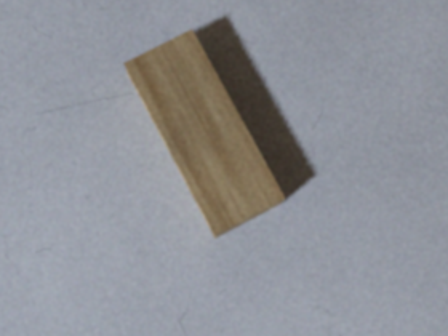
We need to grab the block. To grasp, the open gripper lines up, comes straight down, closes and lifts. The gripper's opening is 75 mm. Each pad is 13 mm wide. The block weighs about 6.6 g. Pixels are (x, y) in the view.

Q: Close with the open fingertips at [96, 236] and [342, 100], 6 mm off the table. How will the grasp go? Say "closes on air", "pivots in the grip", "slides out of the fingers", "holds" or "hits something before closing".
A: holds
